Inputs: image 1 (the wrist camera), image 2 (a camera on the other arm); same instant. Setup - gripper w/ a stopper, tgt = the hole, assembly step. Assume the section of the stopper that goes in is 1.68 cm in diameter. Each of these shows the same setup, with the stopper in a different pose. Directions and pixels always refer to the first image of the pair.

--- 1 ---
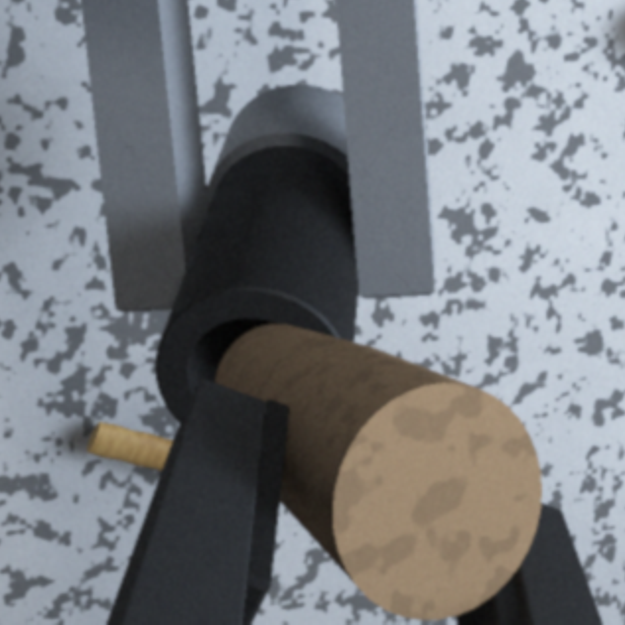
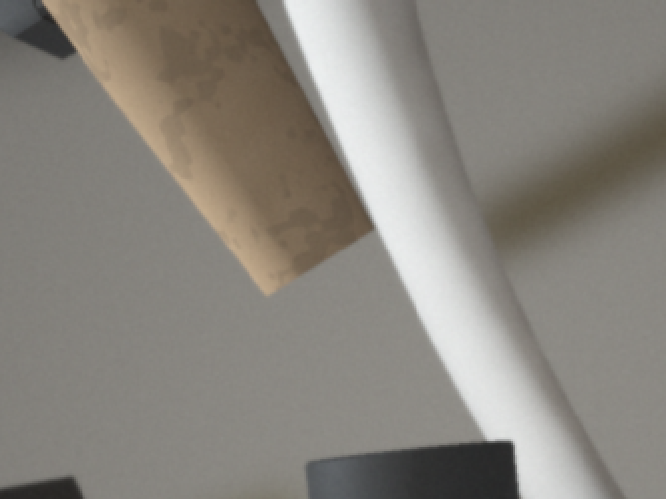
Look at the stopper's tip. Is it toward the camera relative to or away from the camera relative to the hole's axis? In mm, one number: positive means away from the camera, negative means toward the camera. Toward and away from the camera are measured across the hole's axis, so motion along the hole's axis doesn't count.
-13.8
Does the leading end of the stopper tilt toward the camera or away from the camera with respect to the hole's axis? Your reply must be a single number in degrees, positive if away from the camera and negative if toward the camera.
27
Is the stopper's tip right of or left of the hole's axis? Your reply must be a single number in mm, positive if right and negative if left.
2.9
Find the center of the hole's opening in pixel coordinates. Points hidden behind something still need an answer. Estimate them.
(252, 375)
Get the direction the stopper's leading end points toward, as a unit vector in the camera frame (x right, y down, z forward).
[-0.36, 0.08, 0.93]

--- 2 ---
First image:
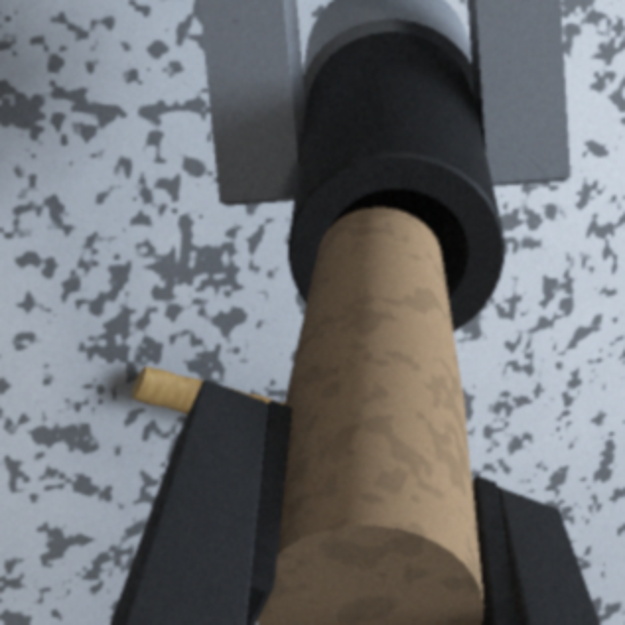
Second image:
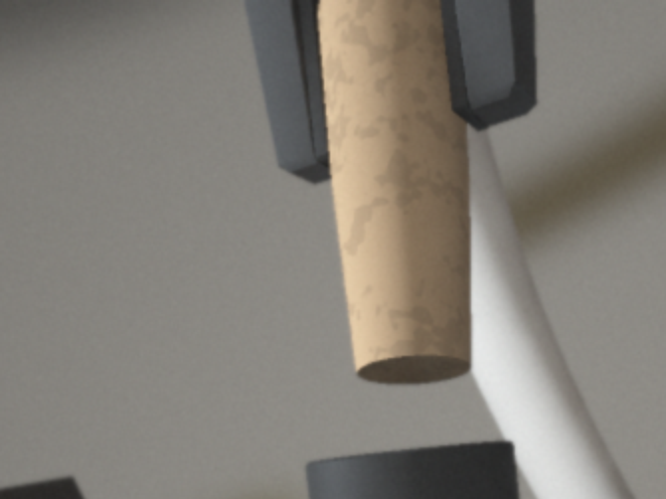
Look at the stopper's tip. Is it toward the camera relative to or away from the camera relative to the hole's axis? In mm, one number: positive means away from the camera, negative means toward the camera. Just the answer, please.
-4.4
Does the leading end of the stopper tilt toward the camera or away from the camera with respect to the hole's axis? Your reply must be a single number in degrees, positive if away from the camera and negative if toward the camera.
-7
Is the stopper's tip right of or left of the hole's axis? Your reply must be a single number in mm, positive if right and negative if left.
-2.0
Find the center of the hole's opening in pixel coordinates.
(396, 254)
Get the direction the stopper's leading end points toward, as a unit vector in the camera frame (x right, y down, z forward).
[0.03, -0.42, 0.91]

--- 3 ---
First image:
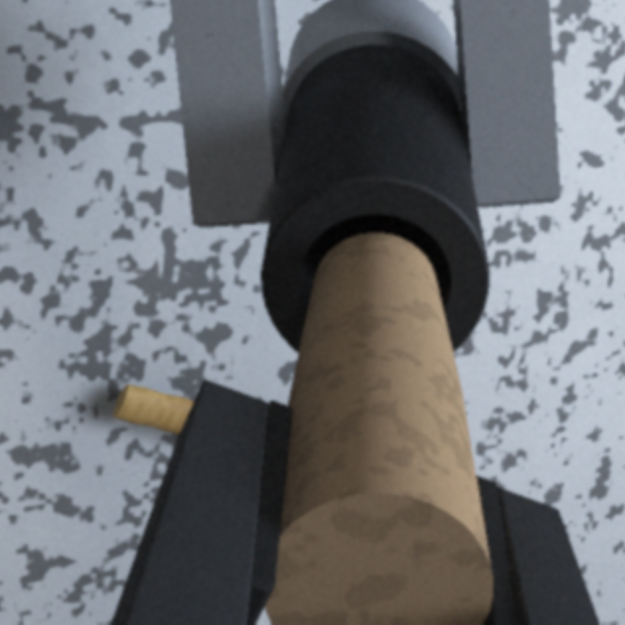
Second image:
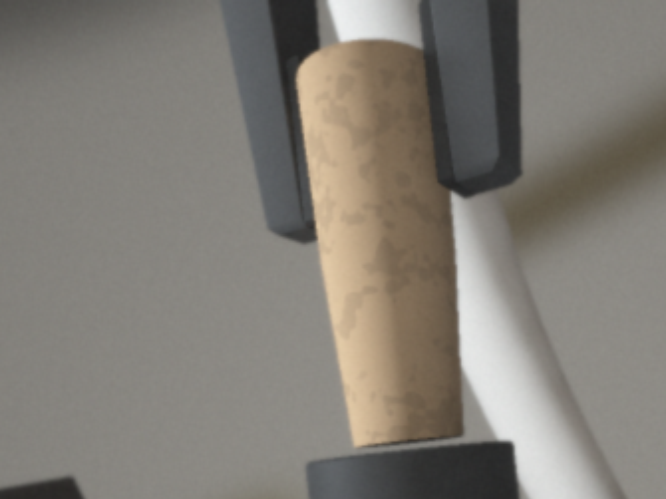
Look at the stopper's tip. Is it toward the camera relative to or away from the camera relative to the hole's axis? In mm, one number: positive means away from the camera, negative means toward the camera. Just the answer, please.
0.0
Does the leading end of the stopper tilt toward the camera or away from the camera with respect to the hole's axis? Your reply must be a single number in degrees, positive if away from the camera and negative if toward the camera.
0
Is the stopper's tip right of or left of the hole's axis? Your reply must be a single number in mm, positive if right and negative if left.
0.0
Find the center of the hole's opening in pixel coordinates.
(375, 282)
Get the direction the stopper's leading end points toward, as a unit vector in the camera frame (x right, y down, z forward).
[0.00, -0.31, 0.95]

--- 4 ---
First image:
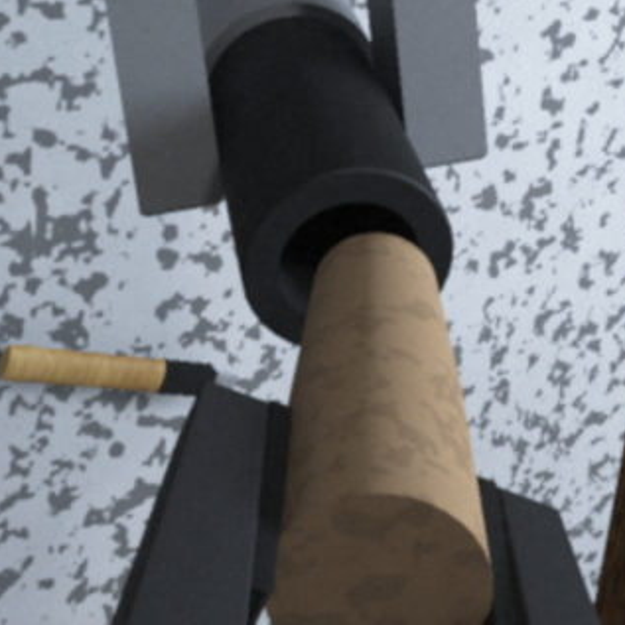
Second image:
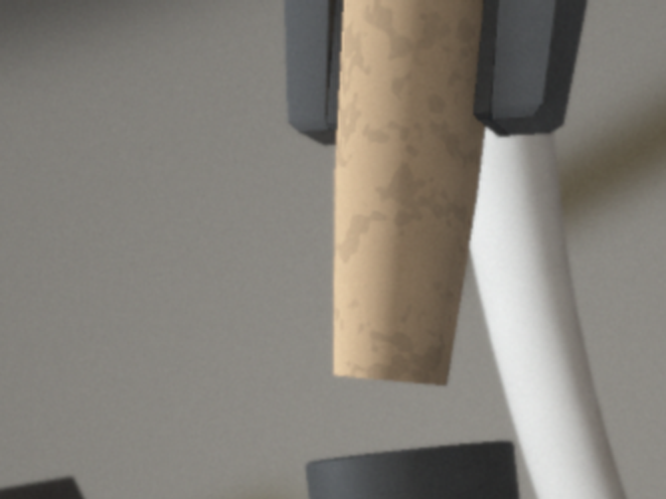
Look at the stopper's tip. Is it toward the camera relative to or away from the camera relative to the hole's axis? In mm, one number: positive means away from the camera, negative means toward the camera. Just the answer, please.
-2.2
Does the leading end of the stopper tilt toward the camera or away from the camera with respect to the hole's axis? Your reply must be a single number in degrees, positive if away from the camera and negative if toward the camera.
9
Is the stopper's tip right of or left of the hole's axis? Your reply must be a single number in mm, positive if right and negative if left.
1.8
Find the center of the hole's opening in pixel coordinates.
(350, 264)
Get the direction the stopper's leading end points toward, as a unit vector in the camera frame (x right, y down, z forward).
[0.00, -0.31, 0.95]

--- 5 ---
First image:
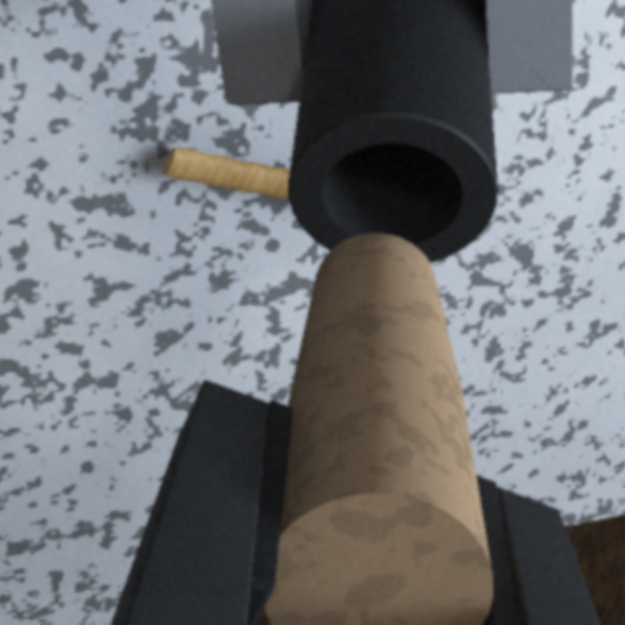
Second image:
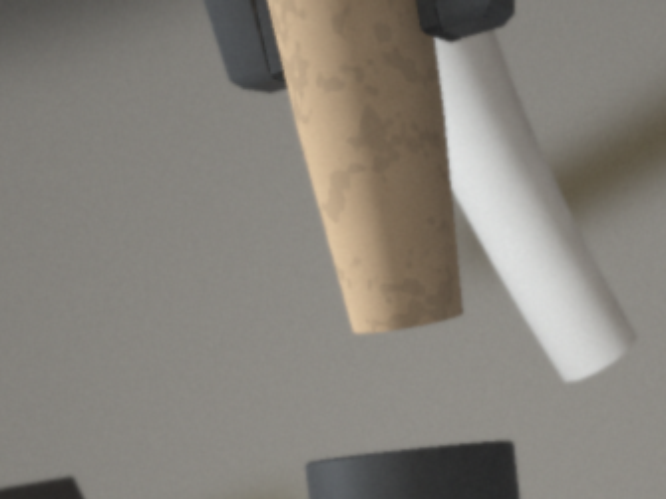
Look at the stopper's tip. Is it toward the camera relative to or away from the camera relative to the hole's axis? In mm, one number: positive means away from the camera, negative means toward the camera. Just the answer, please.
-0.8
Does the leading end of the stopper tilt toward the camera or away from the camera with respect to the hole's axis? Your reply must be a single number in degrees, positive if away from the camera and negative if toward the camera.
17
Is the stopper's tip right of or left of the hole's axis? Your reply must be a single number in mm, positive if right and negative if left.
-1.6
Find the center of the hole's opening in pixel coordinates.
(392, 196)
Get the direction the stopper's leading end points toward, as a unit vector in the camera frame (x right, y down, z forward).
[0.00, -0.31, 0.95]

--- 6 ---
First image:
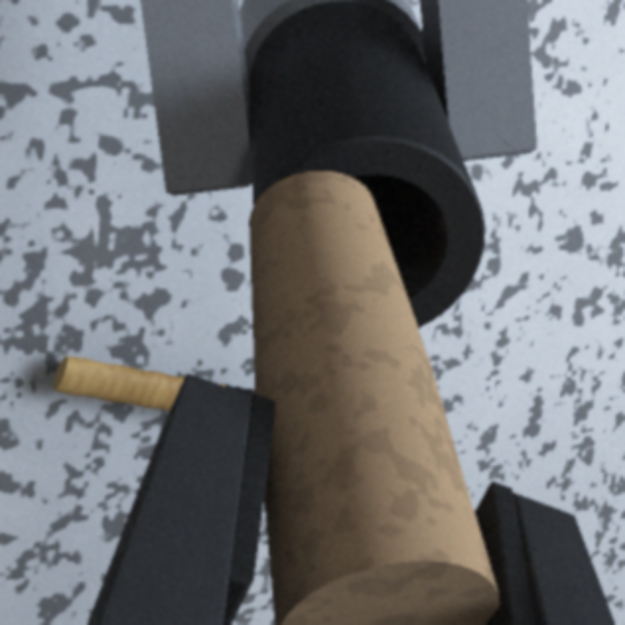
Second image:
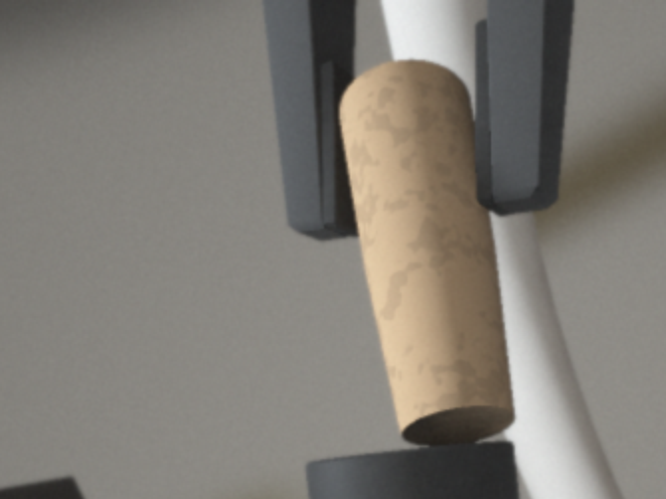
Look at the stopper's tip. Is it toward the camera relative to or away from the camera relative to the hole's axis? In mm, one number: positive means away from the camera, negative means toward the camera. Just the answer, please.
-5.6
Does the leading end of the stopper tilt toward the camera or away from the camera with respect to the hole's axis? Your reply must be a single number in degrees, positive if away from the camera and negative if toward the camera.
-16
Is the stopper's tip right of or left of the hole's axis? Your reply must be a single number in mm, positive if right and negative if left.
-5.9
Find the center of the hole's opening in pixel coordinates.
(371, 243)
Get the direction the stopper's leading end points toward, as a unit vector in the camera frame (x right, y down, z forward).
[-0.17, -0.58, 0.79]
